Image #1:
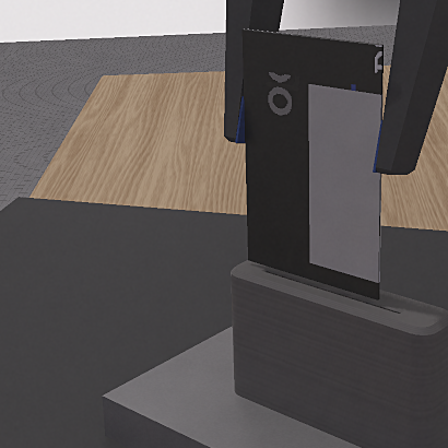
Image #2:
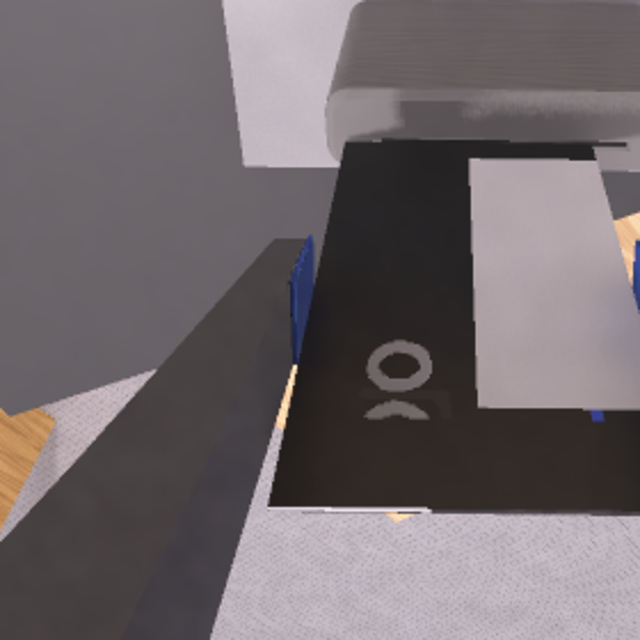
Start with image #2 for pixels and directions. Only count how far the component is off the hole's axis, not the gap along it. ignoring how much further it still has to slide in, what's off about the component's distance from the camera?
it's too close
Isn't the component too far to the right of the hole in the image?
No
